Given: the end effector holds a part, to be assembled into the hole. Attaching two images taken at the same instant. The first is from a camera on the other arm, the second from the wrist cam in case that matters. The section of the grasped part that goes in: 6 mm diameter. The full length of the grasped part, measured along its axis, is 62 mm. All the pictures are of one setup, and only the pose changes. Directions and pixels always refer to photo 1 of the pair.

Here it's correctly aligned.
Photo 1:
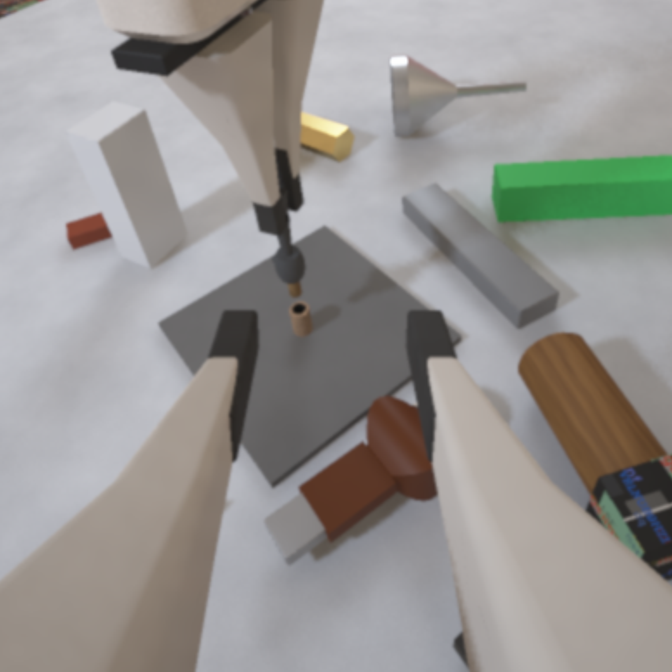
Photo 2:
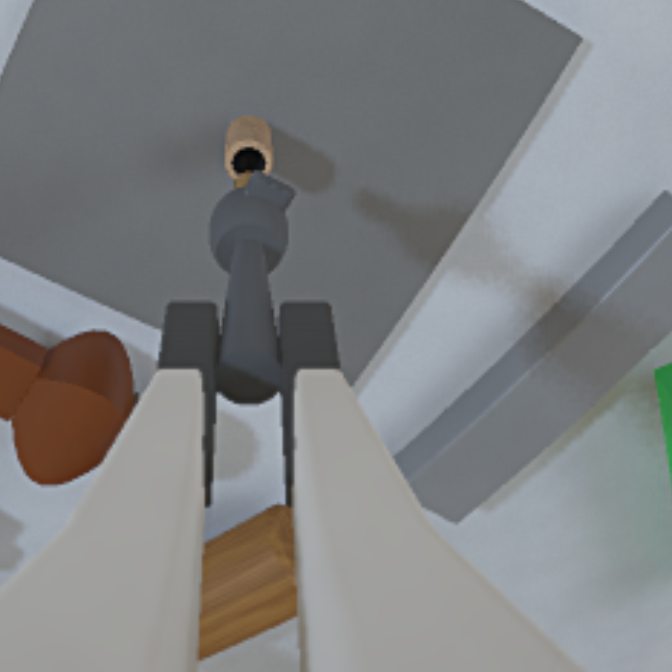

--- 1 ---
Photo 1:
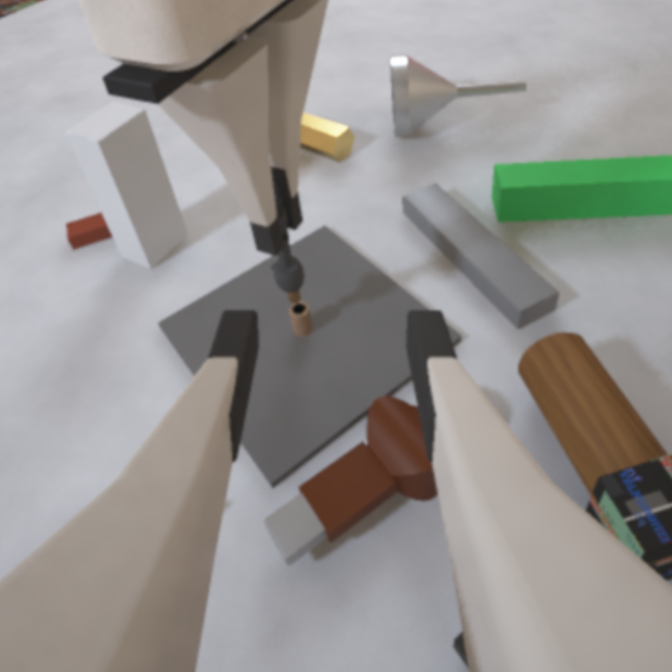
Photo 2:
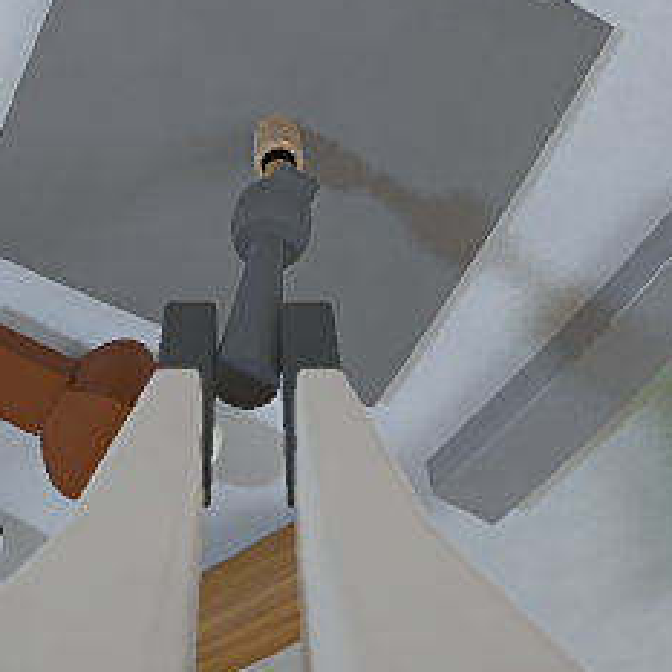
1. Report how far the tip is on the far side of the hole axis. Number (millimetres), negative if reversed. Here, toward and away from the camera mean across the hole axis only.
+1
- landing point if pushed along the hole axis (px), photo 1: (296,307)
